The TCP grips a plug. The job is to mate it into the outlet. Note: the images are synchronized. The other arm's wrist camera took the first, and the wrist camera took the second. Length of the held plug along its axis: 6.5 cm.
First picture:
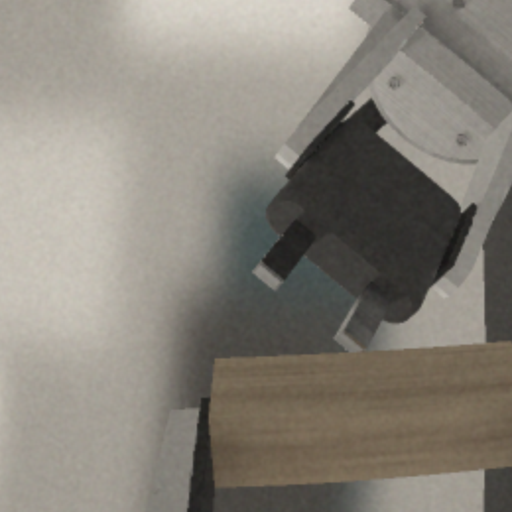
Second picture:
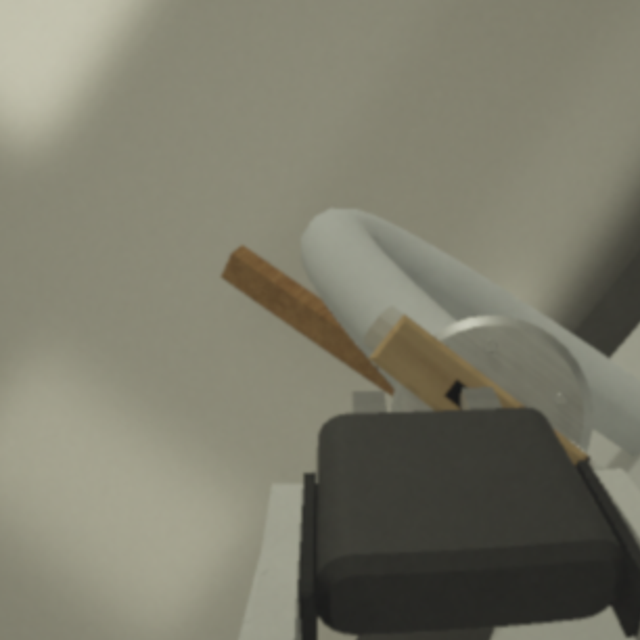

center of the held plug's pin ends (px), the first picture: (308, 311)
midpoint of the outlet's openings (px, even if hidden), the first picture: (402, 376)
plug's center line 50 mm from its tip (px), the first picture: (381, 199)
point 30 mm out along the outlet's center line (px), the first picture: (377, 312)
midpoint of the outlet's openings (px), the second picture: (501, 426)
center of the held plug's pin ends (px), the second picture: (422, 397)
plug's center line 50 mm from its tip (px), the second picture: (460, 538)
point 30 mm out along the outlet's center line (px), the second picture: (499, 424)
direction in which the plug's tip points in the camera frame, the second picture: [-0.04, -0.29, 0.96]
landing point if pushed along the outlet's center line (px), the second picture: (432, 401)
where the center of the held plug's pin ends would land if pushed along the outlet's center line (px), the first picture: (316, 356)

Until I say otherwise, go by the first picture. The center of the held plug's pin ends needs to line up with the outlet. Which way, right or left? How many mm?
right, 14.0 mm

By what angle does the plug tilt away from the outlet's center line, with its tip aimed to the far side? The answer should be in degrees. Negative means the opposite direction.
7

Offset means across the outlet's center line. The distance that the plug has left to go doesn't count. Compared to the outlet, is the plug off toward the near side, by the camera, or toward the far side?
Toward the near side, 8.9 mm.

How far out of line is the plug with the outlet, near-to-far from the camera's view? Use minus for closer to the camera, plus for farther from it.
-8.9 mm

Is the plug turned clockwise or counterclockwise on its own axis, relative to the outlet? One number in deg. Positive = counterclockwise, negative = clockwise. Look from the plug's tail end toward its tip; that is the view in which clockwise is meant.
37

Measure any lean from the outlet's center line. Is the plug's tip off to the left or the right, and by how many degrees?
The left, 29°

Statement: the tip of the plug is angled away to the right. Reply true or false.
false
